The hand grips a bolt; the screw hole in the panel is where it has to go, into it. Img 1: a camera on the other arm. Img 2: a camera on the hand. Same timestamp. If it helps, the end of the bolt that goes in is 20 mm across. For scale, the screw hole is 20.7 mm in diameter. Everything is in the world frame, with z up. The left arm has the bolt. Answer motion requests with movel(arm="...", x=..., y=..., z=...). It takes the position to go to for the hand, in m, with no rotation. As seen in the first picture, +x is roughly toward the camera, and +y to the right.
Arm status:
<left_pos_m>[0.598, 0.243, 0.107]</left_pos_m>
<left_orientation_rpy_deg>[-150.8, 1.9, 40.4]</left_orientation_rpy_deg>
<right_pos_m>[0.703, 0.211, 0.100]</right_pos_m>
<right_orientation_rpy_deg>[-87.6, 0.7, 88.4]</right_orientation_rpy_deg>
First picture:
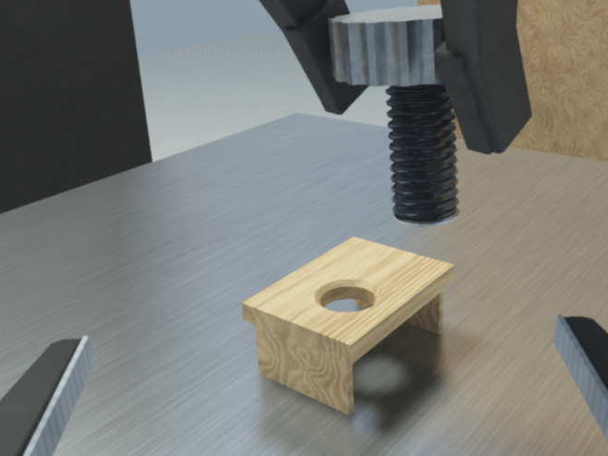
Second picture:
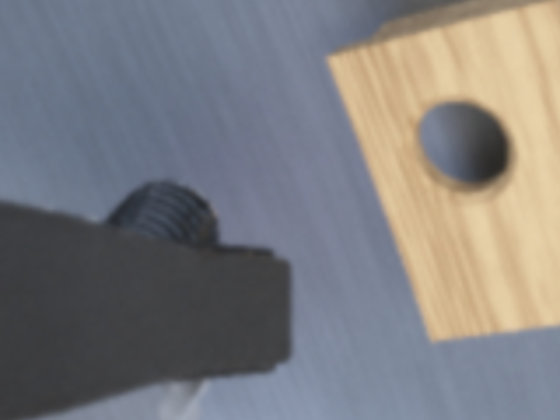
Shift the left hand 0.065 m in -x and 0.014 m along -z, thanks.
movel(arm="left", x=0.533, y=0.243, z=0.093)
